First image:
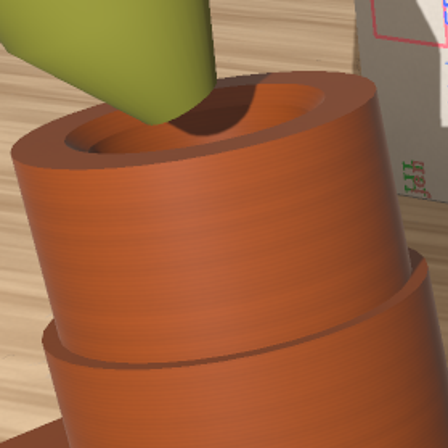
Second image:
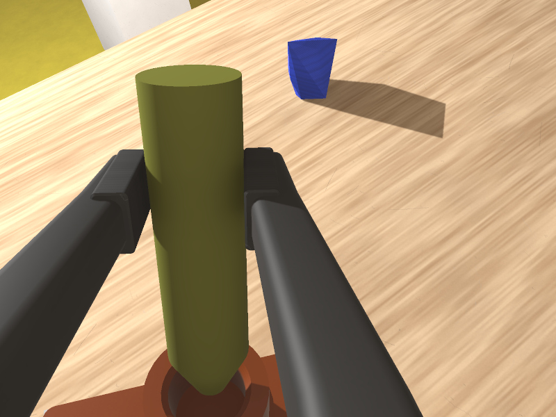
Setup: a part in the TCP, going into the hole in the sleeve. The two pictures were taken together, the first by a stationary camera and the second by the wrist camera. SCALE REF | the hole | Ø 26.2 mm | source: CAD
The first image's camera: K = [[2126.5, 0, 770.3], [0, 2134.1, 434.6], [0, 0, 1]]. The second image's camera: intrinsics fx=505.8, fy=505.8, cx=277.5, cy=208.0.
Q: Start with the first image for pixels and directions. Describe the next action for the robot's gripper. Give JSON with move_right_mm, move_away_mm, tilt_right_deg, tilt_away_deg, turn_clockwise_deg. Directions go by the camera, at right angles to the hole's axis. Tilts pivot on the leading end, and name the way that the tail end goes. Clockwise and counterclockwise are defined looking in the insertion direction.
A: {"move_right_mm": 1.3, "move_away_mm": -1.4, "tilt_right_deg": 21, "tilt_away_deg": 8, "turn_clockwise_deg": 0}
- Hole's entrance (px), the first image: (196, 116)
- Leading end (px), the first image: (180, 100)
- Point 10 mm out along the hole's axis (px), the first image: (176, 32)
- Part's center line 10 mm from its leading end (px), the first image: (131, 28)
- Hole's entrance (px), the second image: (206, 388)
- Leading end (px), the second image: (211, 384)
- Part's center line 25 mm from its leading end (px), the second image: (206, 324)
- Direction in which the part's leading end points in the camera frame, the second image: [-0.01, 0.90, 0.44]
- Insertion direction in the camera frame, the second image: [-0.01, 0.66, 0.75]
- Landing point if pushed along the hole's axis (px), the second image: (211, 386)
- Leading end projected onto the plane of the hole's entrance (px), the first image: (184, 116)
